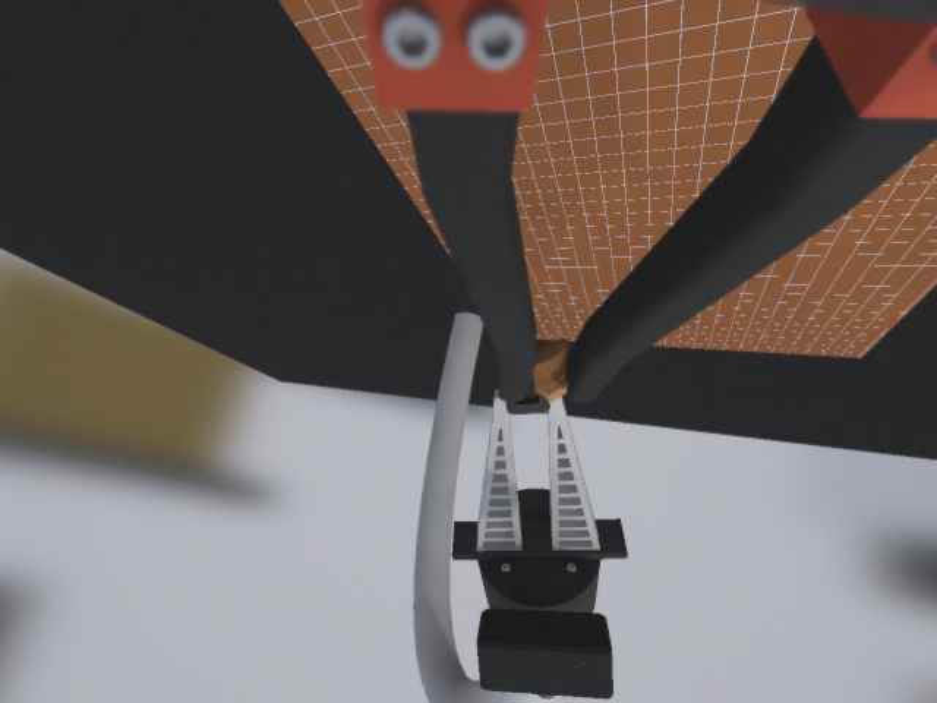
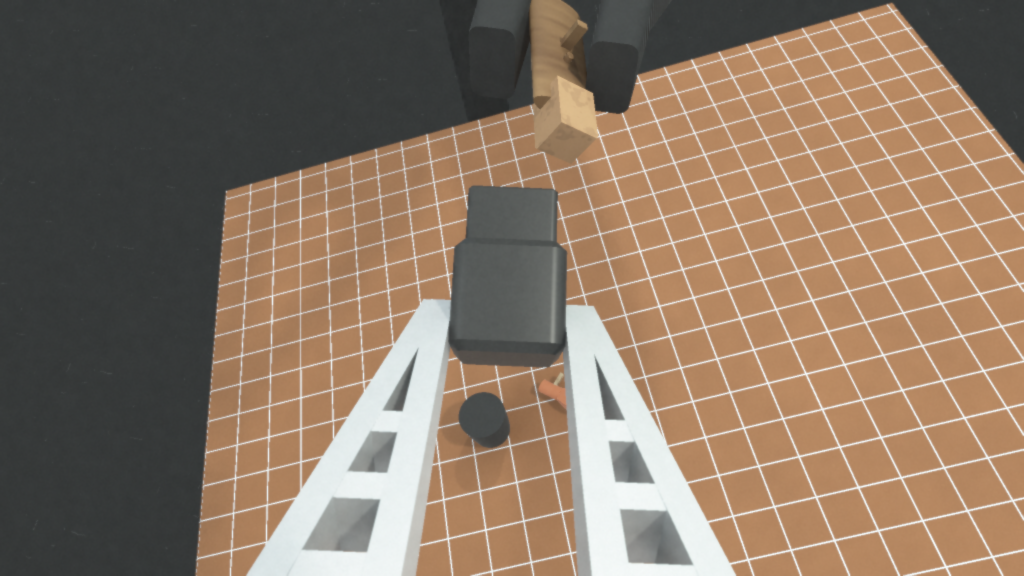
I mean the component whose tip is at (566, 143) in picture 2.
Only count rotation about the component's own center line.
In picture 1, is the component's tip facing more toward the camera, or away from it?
away
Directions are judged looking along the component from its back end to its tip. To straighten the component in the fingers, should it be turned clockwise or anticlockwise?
clockwise
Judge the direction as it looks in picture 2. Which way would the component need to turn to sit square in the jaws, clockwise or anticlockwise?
anticlockwise
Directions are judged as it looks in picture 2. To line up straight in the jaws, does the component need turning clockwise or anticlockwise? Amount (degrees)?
anticlockwise, 32°
